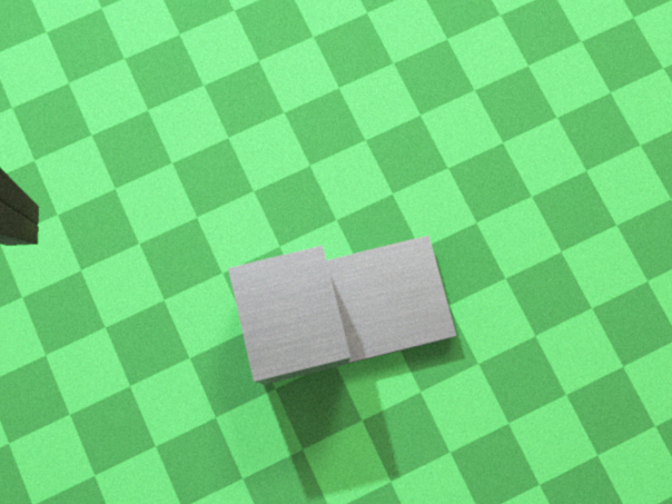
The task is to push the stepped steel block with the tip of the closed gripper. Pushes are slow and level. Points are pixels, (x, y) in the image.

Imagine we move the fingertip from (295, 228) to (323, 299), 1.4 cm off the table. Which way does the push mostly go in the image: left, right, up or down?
down

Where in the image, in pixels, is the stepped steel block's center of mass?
(312, 314)

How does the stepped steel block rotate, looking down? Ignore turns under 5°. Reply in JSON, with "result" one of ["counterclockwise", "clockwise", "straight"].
{"result": "clockwise"}
